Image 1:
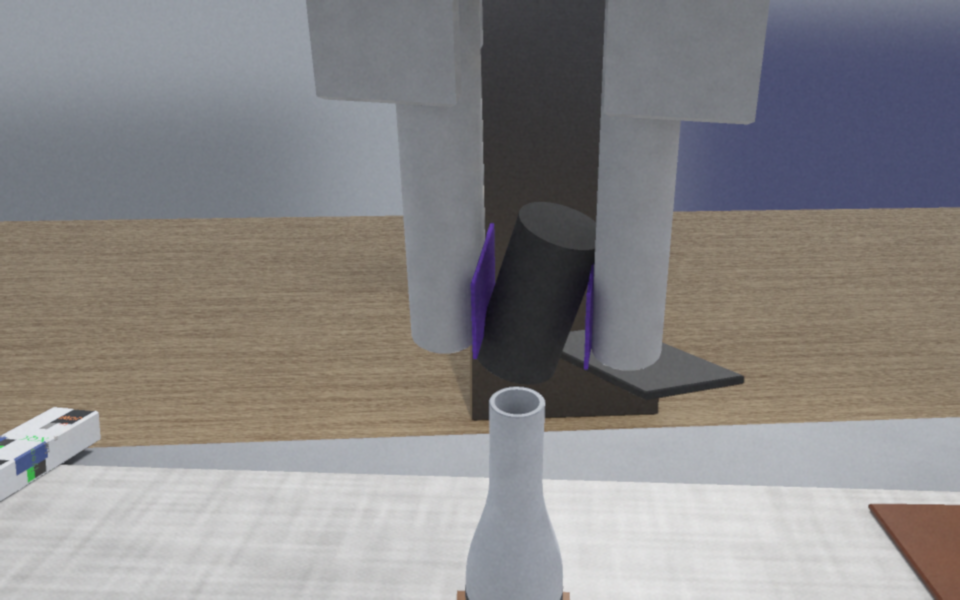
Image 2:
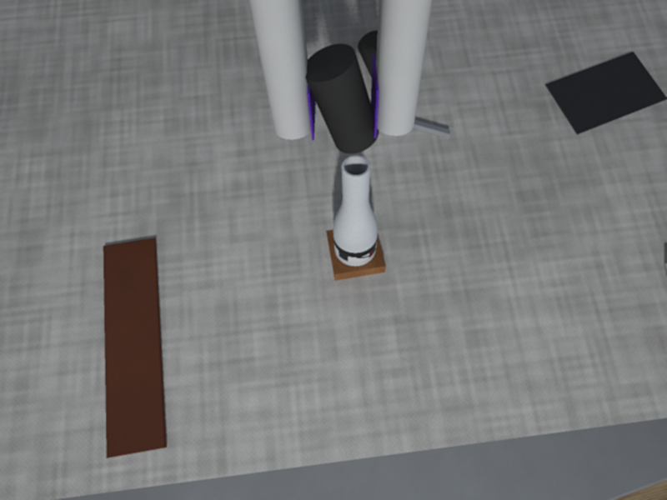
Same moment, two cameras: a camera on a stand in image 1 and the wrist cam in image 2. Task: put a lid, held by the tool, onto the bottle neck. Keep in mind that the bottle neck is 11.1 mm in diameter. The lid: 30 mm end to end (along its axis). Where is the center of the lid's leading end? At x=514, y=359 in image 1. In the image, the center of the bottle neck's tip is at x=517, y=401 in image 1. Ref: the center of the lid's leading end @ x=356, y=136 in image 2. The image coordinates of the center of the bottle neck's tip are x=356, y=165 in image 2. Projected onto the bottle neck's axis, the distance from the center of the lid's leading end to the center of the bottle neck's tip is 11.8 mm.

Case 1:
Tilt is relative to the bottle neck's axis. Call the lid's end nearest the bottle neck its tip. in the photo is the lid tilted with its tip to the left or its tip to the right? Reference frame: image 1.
left
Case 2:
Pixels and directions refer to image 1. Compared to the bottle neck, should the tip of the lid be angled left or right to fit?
Right.
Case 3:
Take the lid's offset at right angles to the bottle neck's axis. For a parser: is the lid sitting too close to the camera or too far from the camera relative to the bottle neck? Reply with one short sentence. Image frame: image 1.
It is too close to the camera.
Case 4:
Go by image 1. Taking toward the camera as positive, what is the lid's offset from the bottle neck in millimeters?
3.0 mm
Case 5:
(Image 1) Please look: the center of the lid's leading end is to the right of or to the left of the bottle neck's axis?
Left
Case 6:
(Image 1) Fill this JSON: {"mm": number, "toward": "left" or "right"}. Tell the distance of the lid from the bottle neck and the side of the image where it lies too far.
{"mm": 0.7, "toward": "left"}
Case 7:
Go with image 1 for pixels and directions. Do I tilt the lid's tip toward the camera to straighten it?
Yes.
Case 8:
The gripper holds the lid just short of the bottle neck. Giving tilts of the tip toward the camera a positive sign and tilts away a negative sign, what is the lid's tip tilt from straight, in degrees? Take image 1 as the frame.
-3°
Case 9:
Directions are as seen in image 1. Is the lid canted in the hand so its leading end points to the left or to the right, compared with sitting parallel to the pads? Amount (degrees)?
Left, 16°
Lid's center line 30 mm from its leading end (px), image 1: x=561, y=227
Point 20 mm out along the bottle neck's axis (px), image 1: x=518, y=314
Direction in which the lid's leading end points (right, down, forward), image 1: [-0.27, 0.82, 0.51]
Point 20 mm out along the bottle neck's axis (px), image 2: x=356, y=124
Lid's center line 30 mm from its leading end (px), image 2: x=329, y=63
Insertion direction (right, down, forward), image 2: [0.04, 0.50, 0.87]
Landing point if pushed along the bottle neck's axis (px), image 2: x=356, y=159
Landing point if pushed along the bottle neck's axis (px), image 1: x=513, y=409
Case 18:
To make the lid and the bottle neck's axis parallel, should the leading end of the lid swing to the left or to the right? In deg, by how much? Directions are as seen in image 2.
Left, 16°
